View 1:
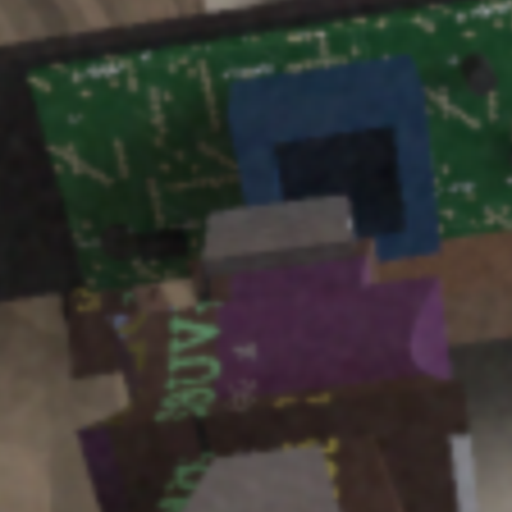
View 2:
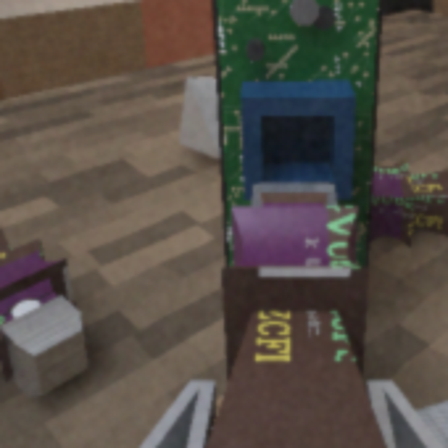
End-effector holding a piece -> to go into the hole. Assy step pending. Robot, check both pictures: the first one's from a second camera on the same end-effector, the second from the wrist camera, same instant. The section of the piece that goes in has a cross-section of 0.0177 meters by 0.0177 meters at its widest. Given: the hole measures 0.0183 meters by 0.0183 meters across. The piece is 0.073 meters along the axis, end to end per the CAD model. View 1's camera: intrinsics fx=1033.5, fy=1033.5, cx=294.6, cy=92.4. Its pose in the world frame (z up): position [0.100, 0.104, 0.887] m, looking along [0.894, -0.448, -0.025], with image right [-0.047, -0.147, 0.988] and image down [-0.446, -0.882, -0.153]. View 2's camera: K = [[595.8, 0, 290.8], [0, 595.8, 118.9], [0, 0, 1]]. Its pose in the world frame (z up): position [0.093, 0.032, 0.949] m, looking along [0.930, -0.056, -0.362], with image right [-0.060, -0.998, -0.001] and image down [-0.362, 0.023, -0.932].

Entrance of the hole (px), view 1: (339, 188)
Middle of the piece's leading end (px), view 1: (289, 245)
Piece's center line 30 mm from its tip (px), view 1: (287, 395)
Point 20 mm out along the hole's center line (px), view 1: (351, 266)
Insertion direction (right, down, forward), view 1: [-0.04, -0.42, 0.91]
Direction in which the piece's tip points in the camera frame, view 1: [0.00, -0.40, 0.92]
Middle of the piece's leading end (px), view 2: (293, 208)
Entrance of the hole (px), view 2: (297, 150)
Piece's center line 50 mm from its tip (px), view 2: (295, 380)
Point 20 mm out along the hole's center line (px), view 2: (302, 187)
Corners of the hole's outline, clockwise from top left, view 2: (260, 116), (335, 115), (333, 182), (262, 183)
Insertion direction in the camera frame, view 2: [-0.03, -0.36, 0.93]
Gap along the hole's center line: 15.4 mm
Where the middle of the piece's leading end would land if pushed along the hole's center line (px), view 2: (291, 178)
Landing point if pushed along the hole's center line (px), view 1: (285, 187)

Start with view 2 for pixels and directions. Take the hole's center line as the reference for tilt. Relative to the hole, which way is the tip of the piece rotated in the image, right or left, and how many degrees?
Right, 2 degrees

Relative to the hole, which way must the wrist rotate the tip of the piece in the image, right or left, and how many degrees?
Left, 2 degrees

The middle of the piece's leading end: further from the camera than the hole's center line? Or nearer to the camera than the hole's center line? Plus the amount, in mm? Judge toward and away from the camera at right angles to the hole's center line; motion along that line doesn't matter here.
Further, 7.7 mm

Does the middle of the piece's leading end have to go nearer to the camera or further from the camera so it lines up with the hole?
Nearer

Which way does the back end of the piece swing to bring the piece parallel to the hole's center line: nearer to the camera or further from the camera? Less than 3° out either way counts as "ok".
ok

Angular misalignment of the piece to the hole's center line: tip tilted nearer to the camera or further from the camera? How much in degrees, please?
Nearer, 2°

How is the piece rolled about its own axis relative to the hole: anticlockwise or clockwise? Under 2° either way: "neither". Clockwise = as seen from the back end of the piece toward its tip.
neither

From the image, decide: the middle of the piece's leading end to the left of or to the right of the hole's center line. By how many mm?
Left, 2.3 mm

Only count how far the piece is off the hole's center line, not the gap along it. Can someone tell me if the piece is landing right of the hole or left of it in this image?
It's landing left of it.
